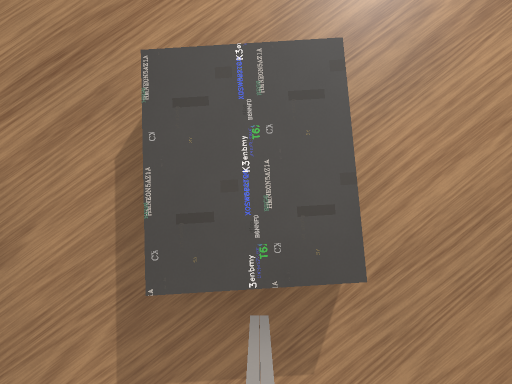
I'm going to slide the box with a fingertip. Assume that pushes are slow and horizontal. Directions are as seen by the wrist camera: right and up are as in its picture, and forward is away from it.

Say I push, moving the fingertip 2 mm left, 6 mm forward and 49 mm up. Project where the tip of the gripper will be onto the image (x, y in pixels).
(254, 222)

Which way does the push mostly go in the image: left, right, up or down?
up

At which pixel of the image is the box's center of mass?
(249, 168)

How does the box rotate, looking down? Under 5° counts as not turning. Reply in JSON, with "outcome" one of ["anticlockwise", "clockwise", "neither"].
{"outcome": "neither"}

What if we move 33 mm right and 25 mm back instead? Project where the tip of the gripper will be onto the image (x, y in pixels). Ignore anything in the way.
(360, 378)
